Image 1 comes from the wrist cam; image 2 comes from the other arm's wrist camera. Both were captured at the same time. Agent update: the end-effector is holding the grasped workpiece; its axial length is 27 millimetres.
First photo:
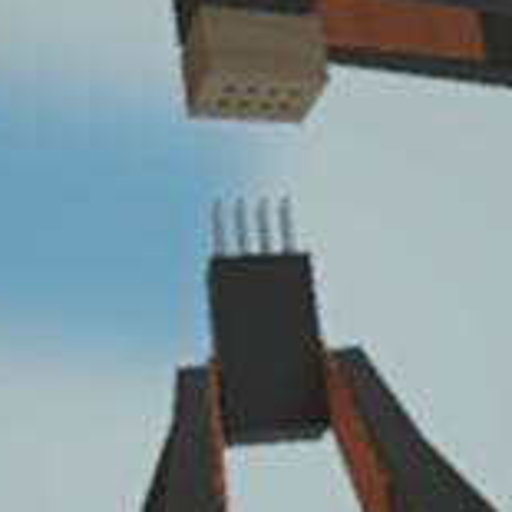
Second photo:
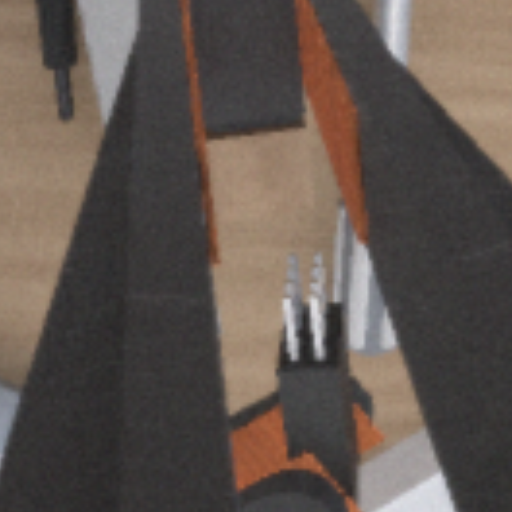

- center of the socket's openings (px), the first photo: (258, 99)
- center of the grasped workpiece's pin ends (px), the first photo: (249, 204)
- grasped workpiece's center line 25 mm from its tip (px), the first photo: (275, 420)
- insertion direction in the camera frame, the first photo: [-0.14, -0.96, 0.26]
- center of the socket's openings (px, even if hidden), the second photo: (257, 182)
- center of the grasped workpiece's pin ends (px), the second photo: (302, 274)
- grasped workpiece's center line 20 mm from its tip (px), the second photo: (323, 439)
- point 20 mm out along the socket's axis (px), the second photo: (277, 363)
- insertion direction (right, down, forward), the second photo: [-0.09, -0.95, -0.30]
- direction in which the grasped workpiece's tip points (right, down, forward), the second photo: [-0.11, -0.94, -0.33]
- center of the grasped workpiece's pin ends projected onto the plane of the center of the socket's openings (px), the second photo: (292, 170)
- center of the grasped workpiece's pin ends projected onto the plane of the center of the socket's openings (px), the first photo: (236, 115)
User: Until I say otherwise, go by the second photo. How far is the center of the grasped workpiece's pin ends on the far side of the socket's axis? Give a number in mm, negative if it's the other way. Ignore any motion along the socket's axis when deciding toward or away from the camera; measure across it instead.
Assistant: 2
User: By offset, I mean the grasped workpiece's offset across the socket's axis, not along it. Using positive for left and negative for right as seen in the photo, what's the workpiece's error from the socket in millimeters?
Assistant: -3 mm
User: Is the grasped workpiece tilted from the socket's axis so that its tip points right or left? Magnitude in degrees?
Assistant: left, 1°
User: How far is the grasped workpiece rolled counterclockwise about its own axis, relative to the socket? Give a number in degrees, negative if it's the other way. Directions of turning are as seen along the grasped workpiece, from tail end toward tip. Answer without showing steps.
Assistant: 12
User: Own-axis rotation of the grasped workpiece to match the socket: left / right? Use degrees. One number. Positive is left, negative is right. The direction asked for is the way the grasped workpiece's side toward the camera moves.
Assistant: -12
